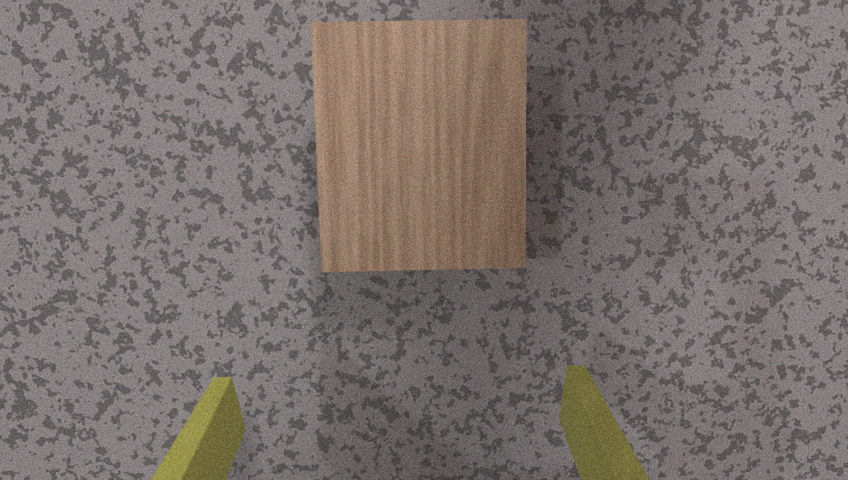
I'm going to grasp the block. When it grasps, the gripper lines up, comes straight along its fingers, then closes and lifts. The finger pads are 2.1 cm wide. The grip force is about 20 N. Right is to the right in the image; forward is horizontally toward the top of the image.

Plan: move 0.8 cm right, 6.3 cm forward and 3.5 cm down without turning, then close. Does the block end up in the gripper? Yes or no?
Yes

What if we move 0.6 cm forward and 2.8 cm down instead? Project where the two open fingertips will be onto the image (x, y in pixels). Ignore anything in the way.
(268, 351) and (538, 342)

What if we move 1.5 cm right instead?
(289, 404) and (612, 393)

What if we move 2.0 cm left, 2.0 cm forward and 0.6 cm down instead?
(178, 331) and (494, 321)
